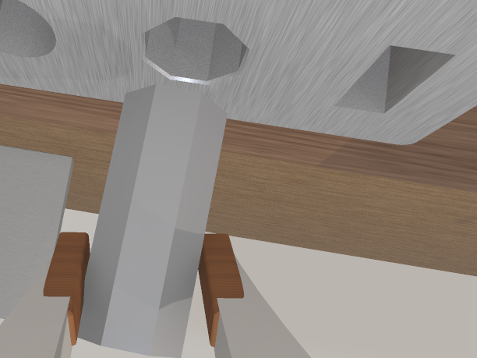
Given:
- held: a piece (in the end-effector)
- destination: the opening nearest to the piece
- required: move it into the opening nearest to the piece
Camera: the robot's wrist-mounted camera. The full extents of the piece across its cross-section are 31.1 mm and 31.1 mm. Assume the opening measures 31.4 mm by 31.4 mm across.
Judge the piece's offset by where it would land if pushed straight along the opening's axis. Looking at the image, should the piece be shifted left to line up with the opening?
No
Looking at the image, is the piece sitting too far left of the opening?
Yes
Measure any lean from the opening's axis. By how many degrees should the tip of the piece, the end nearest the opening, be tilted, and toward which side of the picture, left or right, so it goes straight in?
2° to the left
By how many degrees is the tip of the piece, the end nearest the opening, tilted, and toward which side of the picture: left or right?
2° to the right
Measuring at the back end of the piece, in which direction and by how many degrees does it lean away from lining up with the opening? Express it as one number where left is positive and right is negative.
+2°
